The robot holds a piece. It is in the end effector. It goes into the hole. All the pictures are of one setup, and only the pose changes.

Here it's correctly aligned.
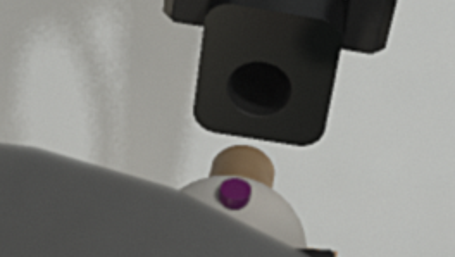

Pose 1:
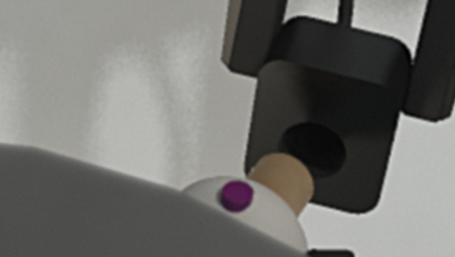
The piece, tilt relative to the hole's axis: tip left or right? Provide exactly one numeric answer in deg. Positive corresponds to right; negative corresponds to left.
11

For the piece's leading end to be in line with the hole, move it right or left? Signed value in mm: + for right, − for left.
2.8

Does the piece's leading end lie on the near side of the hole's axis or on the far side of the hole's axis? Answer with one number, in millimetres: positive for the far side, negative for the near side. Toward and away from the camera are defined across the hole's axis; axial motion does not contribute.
-2.2

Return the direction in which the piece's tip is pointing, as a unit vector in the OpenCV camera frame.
[0.34, -0.37, 0.86]

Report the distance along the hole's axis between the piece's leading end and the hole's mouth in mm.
12.0 mm

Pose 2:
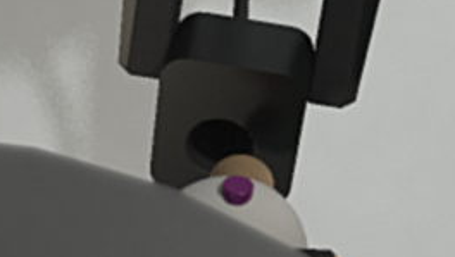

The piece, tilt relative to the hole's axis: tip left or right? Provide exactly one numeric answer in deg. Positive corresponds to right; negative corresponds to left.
0

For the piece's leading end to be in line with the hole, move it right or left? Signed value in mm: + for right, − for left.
-4.8

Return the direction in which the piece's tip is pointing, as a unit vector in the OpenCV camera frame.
[-0.01, -0.34, 0.94]

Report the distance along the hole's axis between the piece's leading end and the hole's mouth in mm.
8.7 mm

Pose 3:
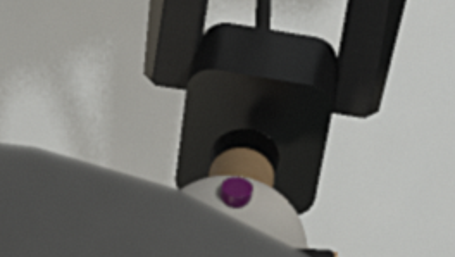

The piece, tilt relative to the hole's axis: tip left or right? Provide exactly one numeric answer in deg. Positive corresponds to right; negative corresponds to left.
0

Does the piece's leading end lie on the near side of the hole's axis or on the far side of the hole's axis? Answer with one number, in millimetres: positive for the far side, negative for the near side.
-3.8

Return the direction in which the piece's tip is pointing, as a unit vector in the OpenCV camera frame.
[0.00, -0.40, 0.92]

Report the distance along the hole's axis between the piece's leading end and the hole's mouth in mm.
9.1 mm

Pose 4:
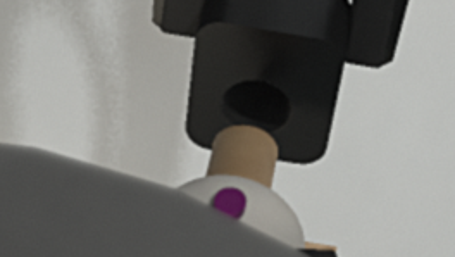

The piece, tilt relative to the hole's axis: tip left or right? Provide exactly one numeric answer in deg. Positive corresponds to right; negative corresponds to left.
0

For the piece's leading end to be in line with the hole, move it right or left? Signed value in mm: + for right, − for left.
0.3

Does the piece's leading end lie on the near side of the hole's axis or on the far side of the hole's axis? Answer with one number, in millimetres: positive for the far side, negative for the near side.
-1.5

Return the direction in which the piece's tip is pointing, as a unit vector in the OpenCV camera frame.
[0.07, -0.62, 0.78]

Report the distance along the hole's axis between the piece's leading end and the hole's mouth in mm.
11.0 mm

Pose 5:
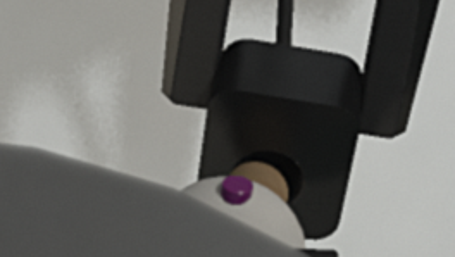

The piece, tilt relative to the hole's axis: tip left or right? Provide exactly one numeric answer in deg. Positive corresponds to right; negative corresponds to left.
8

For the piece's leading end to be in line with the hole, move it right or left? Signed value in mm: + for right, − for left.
1.4

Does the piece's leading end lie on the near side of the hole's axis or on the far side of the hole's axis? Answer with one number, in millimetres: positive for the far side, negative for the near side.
0.4

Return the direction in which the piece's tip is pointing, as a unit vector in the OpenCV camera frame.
[0.13, -0.28, 0.95]

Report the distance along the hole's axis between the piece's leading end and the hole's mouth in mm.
2.1 mm
